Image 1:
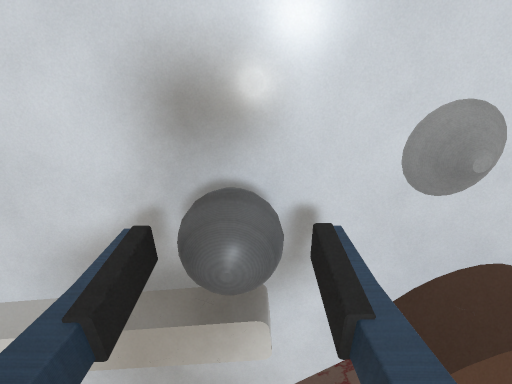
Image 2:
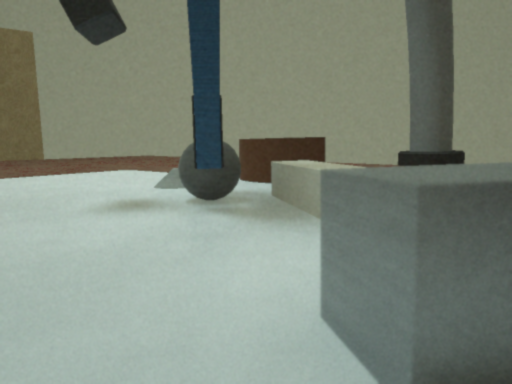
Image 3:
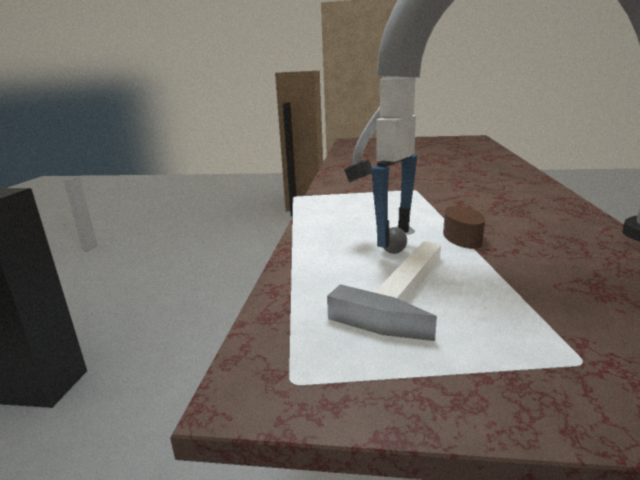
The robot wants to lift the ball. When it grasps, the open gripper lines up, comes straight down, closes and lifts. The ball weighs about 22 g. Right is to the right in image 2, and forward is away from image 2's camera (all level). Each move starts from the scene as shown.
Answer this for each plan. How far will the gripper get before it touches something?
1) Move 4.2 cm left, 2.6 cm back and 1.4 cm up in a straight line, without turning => All the way
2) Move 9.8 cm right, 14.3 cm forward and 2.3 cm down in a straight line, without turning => About 1.2 cm
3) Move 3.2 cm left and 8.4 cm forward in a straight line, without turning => About 1.0 cm
